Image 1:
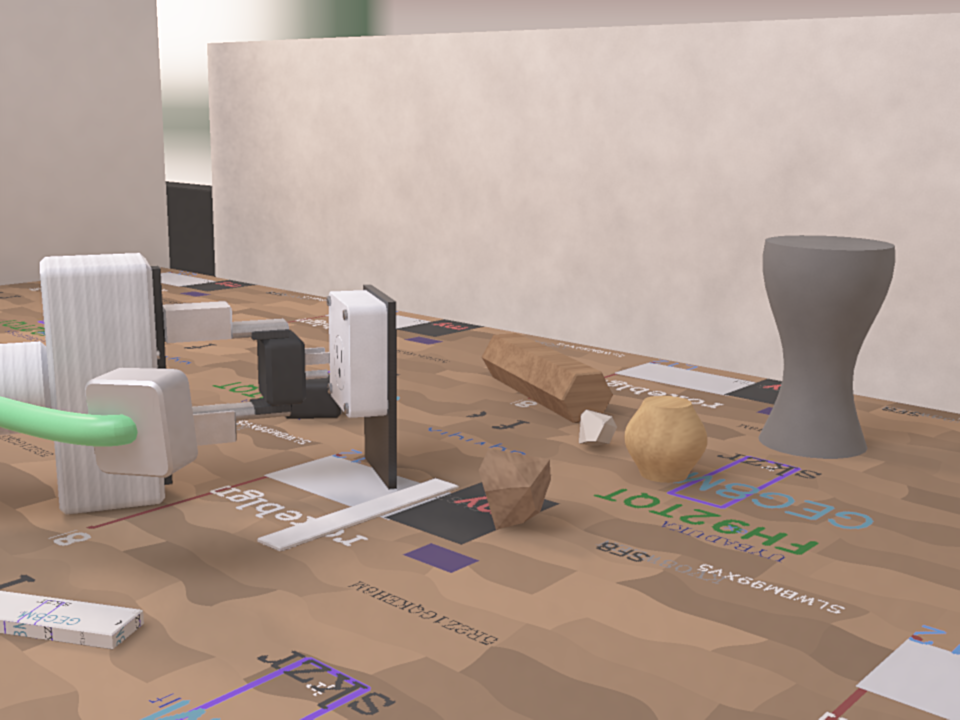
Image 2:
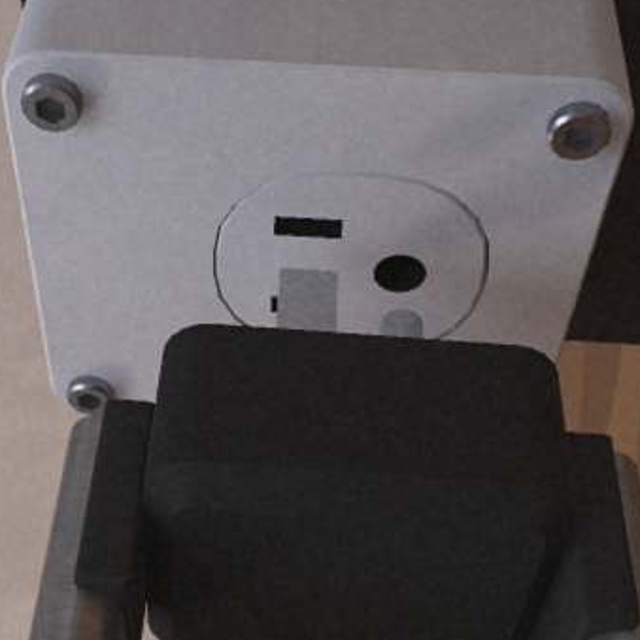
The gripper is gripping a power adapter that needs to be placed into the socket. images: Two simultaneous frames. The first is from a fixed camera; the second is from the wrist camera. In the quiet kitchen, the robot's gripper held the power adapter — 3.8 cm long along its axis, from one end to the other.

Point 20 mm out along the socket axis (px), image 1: (305, 364)
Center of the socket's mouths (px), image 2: (349, 270)
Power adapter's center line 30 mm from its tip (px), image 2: (346, 532)
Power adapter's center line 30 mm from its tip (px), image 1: (275, 367)
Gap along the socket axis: 7 mm
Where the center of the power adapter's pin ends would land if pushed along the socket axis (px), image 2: (350, 273)
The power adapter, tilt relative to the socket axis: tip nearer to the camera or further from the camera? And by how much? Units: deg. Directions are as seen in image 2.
Further, 3 deg
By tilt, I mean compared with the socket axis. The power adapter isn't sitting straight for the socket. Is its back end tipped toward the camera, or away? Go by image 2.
Toward
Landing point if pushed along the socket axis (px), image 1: (339, 363)
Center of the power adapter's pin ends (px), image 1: (327, 363)
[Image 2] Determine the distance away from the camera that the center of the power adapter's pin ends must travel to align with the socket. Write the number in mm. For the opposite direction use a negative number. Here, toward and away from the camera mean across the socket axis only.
0
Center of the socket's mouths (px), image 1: (339, 362)
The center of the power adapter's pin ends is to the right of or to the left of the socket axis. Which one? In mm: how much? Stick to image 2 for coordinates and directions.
0 mm
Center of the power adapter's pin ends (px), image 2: (349, 317)
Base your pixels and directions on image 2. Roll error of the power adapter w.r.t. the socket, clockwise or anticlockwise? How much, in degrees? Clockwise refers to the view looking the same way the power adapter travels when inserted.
Clockwise, 1 deg
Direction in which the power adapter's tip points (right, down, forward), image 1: [0.93, -0.08, 0.35]
